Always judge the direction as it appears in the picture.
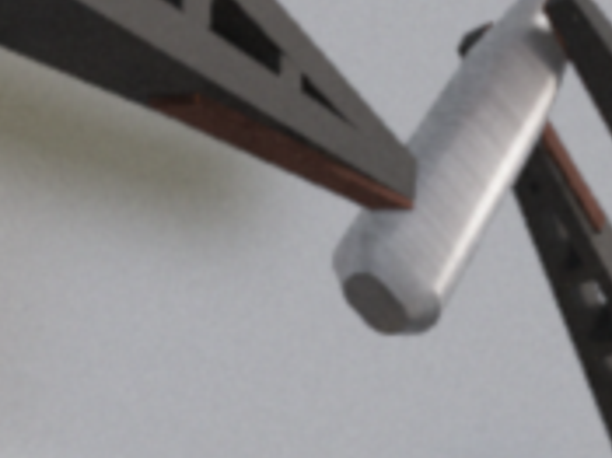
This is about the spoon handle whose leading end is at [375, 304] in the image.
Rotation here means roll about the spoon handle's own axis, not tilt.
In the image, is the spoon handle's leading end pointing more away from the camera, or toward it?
Toward
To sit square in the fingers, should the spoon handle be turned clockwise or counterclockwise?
Clockwise
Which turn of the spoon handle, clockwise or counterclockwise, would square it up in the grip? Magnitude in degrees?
Clockwise, 12°
